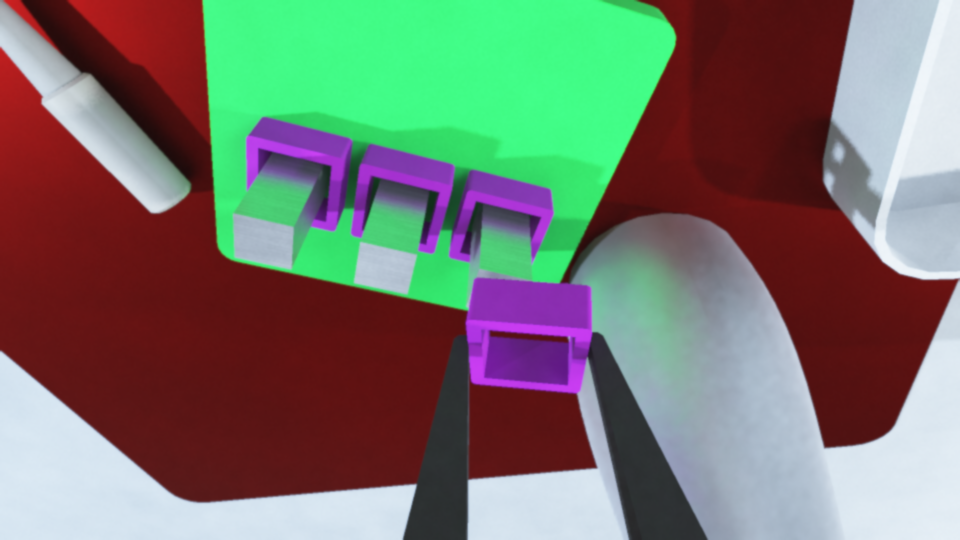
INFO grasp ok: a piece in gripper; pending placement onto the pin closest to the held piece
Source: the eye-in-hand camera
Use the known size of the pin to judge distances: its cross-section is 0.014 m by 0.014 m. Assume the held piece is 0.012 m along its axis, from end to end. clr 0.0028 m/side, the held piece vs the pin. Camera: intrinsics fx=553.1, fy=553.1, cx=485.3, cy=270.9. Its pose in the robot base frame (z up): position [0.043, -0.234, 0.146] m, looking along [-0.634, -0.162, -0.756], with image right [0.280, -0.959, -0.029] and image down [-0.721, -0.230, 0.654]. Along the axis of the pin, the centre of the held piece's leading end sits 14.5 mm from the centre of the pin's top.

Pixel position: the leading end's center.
(530, 316)
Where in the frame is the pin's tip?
(498, 294)
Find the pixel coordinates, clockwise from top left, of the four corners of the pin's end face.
(479, 268), (532, 280), (516, 317), (466, 307)
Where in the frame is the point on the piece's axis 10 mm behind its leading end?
(527, 352)
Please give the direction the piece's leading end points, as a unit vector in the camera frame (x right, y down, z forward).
[0.12, -0.75, 0.66]
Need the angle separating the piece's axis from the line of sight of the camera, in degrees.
53 degrees
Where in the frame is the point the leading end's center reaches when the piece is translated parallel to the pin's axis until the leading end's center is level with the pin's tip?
(528, 275)
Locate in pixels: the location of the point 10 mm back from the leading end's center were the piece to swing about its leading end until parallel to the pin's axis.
(531, 348)
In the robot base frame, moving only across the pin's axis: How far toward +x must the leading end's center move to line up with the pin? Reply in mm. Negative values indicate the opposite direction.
-8.6
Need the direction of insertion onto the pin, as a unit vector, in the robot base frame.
[0.00, 0.00, -1.00]
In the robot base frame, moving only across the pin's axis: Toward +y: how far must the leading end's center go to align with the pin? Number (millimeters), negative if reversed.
5.3
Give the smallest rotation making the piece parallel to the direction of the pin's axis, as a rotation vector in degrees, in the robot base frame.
[3, 9, 0]
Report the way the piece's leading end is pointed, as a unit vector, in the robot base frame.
[0.16, -0.05, -0.99]
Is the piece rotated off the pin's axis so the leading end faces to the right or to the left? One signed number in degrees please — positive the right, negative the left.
5
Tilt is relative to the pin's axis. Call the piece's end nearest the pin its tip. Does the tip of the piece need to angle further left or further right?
Further left
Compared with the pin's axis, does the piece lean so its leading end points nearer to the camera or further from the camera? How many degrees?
Nearer, 8 degrees
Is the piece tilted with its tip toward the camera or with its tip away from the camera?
It's tilted 8° with its tip toward the camera.
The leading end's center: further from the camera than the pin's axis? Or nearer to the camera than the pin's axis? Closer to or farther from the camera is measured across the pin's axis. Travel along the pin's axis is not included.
Nearer
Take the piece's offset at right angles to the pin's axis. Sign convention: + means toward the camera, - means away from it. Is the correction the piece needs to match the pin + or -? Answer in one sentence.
The correction is -.
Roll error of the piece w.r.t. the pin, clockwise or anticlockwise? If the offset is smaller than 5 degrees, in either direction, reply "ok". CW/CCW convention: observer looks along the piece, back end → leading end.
Anticlockwise
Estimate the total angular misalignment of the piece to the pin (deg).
9 degrees
